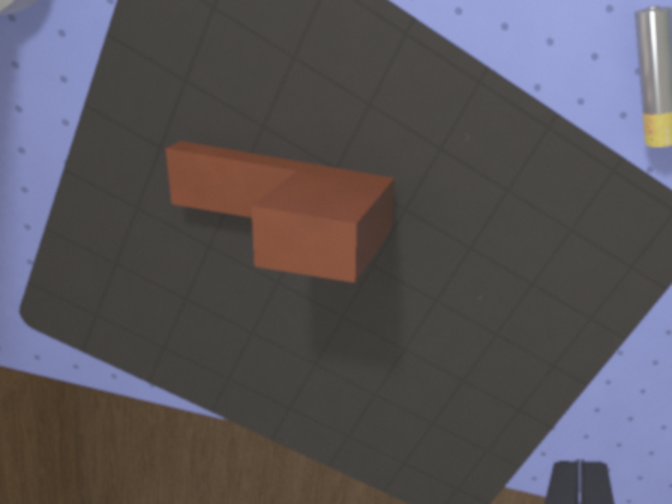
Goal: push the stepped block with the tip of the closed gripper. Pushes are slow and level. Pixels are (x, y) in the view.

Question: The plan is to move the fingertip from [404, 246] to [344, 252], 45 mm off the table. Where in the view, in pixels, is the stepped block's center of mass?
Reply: [307, 210]

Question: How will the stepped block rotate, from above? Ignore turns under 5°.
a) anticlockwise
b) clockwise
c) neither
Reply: b
